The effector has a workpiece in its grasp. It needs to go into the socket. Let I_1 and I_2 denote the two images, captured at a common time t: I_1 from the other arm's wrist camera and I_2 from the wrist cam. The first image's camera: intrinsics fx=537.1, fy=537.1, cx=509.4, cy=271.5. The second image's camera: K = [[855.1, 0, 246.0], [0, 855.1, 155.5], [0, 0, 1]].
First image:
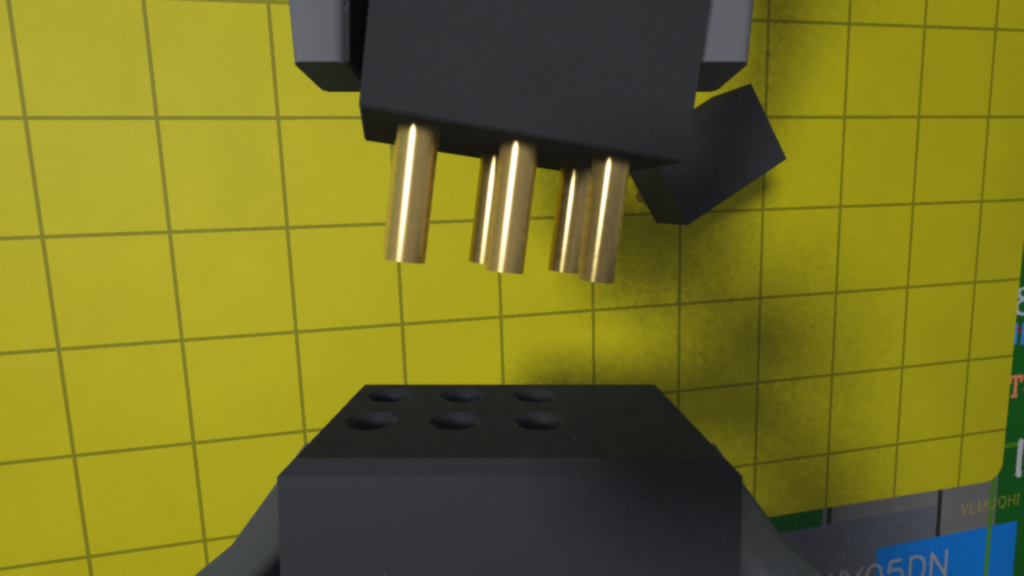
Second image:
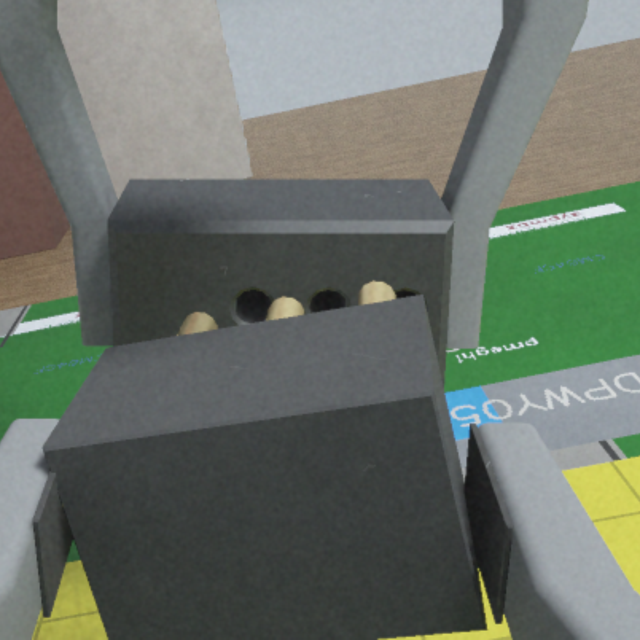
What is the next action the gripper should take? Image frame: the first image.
Swing the workpiece's tail end 7° to the left, pivoting on its leading end. Turn it 14° clockwise, as seen from its tail end. Move the workpiece 5.0 mm to the left and 10.3 mm further from the camera. Then slide it straight in.
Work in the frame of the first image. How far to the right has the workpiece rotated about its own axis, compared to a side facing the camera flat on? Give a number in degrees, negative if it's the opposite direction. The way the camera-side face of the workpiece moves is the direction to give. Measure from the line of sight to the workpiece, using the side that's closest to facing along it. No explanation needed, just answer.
13
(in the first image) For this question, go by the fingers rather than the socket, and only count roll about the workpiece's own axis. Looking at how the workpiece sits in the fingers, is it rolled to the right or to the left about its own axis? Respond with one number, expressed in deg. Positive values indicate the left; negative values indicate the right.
-14
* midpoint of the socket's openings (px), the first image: (459, 406)
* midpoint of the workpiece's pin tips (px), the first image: (493, 266)
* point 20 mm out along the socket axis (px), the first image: (458, 277)
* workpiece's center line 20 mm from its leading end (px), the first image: (512, 114)
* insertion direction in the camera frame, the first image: [0.00, 1.00, 0.07]
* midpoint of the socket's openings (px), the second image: (327, 343)
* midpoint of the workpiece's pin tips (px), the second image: (297, 354)
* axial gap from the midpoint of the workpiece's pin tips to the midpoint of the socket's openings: 22.3 mm
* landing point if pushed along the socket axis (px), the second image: (293, 285)
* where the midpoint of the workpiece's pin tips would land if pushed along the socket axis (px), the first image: (494, 430)
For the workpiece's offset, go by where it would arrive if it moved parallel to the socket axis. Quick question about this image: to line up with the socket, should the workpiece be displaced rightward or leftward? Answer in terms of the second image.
It should be displaced rightward.
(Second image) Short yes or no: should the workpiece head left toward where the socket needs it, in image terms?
No
